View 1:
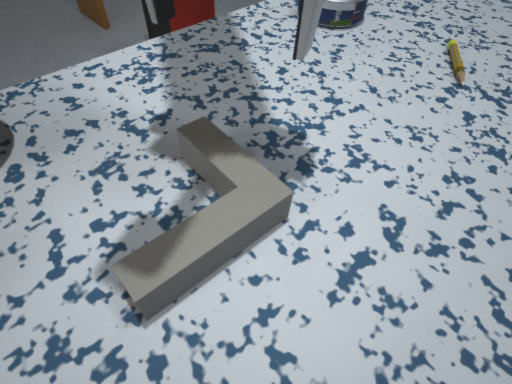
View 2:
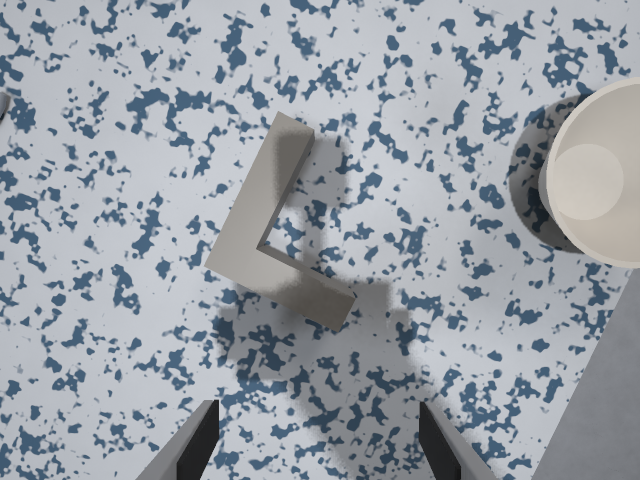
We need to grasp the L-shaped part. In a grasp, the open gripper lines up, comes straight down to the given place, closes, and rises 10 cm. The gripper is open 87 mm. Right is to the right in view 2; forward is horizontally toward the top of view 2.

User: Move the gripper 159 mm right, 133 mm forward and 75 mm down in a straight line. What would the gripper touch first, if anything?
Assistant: The bowl
